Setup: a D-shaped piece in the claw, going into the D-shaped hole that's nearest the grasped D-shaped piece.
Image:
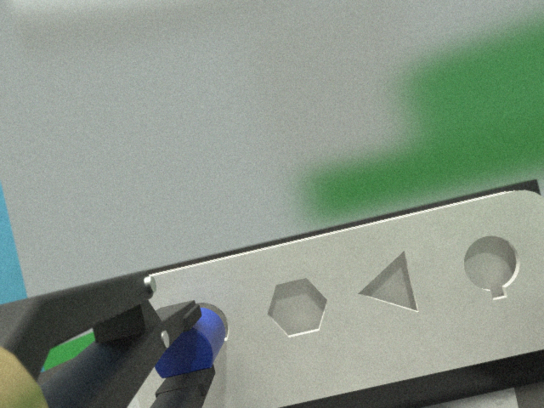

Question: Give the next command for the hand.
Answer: It's lined up and straight, so slide it straight in.
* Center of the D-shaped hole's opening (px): [202, 329]
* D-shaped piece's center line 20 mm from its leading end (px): [190, 346]
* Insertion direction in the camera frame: [0.04, 0.00, 1.00]
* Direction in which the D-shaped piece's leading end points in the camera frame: [0.04, 0.00, 1.00]
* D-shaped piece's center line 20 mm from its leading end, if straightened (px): [190, 346]
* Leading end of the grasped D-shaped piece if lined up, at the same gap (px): [200, 332]
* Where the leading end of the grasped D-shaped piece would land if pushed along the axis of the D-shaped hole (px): [202, 329]
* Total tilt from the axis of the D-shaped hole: 0.0°
